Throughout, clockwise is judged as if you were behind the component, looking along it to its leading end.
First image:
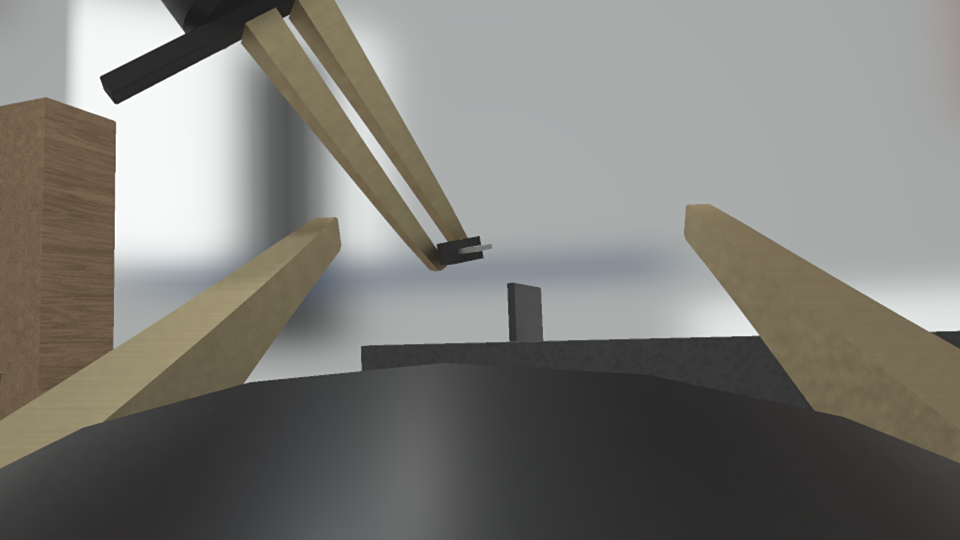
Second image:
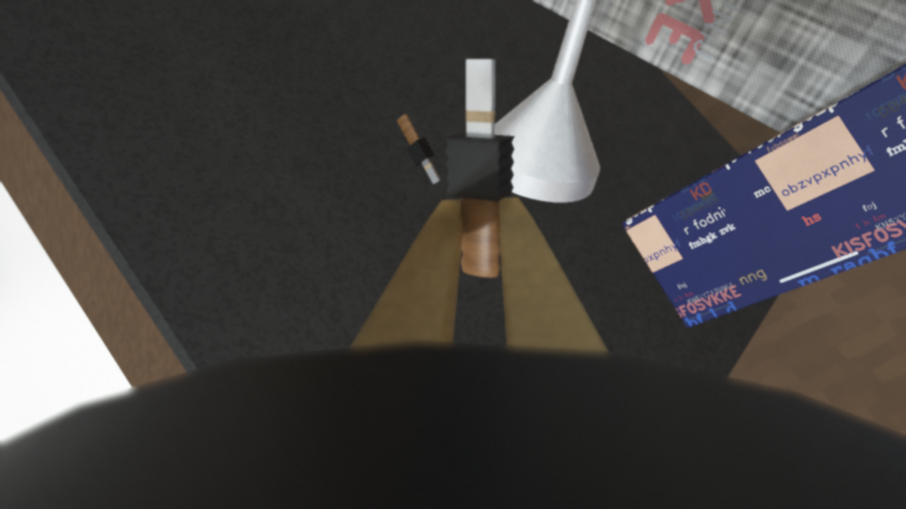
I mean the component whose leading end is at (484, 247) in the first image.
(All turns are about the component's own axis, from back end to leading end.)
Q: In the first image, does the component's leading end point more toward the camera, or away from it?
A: toward

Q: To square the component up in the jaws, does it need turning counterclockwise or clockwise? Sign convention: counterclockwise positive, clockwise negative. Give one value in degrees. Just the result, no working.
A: -25

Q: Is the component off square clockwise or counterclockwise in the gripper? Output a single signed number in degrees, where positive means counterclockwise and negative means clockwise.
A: +25
